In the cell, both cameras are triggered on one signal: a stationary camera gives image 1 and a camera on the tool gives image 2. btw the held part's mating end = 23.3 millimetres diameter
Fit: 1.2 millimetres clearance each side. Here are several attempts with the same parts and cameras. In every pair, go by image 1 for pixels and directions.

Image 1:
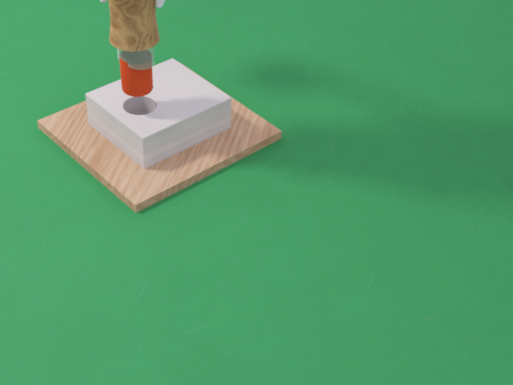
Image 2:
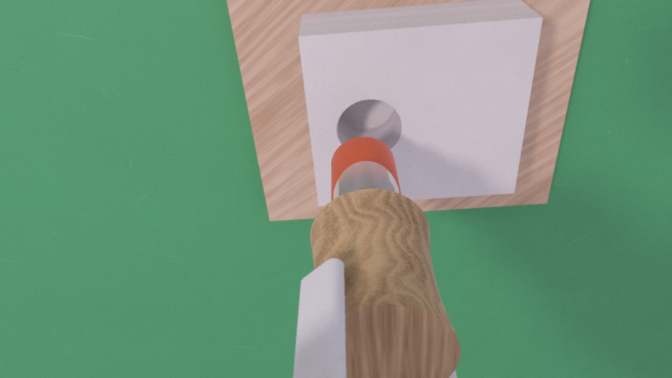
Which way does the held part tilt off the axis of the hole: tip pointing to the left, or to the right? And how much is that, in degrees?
0°
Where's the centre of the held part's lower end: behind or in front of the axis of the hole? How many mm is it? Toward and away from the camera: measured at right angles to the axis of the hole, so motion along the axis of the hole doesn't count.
in front, 5.2 mm

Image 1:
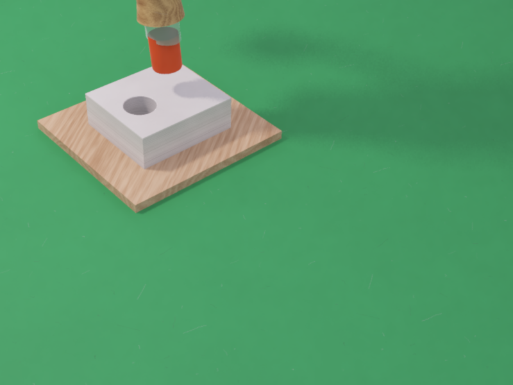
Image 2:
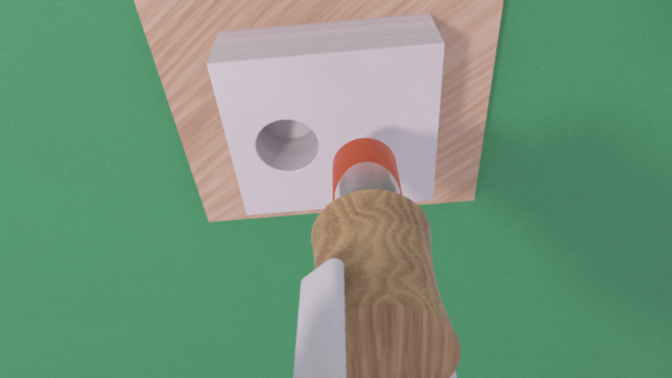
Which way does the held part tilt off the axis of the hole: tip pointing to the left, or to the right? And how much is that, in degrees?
right, 5°
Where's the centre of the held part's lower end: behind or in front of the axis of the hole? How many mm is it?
behind, 20.2 mm

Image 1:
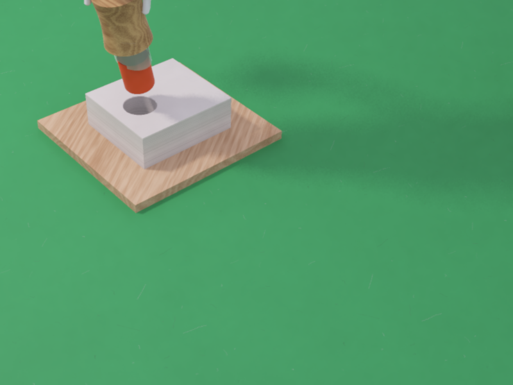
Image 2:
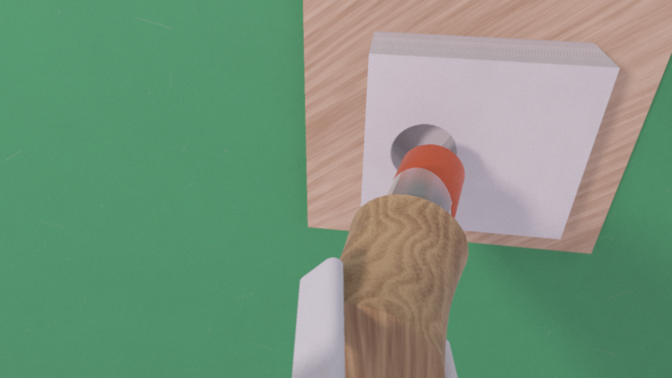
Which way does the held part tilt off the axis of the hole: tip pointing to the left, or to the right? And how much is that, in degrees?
right, 9°
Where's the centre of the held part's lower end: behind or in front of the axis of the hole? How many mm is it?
behind, 3.5 mm
